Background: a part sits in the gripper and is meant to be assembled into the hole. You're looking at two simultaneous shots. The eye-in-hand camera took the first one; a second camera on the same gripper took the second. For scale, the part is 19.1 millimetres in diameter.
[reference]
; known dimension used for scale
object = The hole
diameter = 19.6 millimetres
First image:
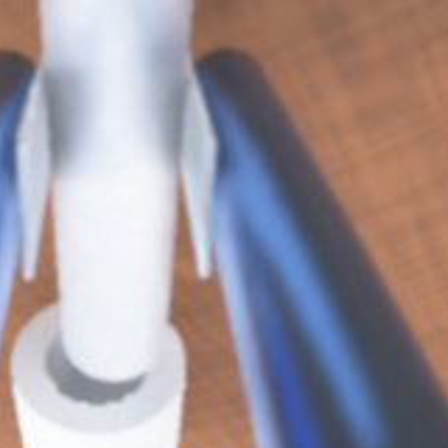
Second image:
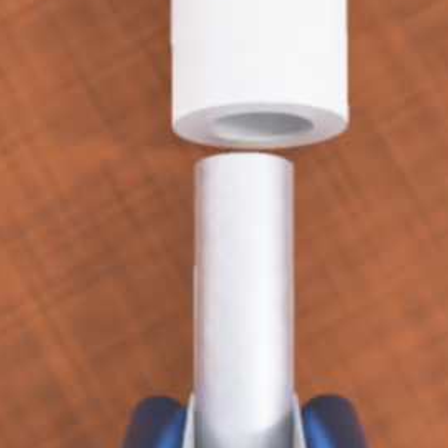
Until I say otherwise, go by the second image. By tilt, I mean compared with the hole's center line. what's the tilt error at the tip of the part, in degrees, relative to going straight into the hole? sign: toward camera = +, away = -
-2°
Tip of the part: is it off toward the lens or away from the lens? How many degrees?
Away from the lens, 2°
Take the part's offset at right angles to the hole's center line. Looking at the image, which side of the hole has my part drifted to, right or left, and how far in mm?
Left, 3.2 mm
